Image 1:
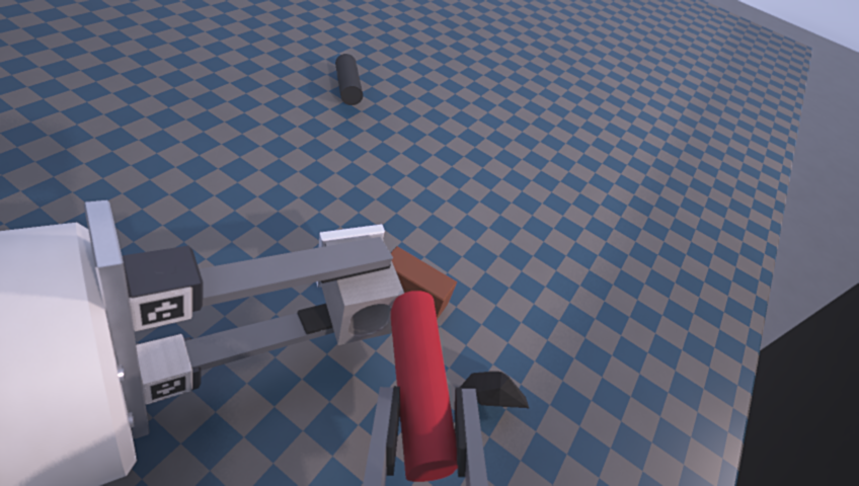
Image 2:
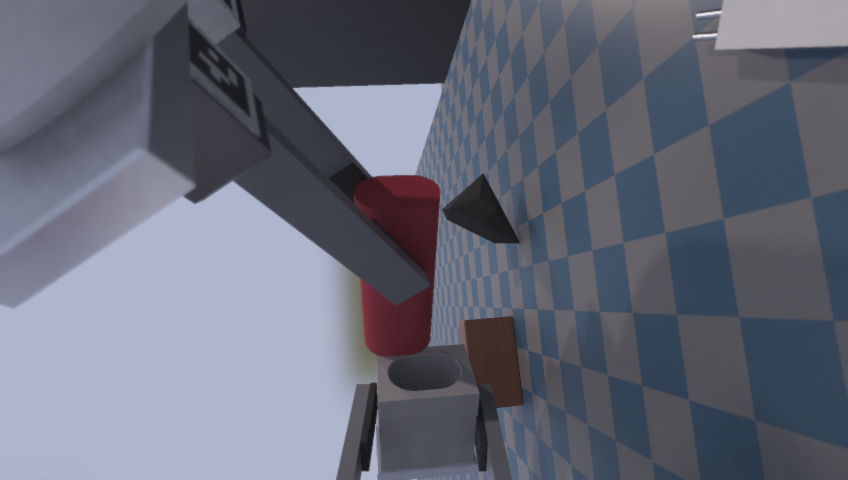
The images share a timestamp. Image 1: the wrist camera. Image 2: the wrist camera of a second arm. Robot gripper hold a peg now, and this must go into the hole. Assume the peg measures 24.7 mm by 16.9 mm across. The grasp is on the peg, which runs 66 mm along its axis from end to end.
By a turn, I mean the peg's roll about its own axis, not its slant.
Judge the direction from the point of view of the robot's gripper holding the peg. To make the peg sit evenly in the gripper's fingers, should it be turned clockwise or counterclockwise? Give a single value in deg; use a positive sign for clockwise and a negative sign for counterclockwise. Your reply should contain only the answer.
-13
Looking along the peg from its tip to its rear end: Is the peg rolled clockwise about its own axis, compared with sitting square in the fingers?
No
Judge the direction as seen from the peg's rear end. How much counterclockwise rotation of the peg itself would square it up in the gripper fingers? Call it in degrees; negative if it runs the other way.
13
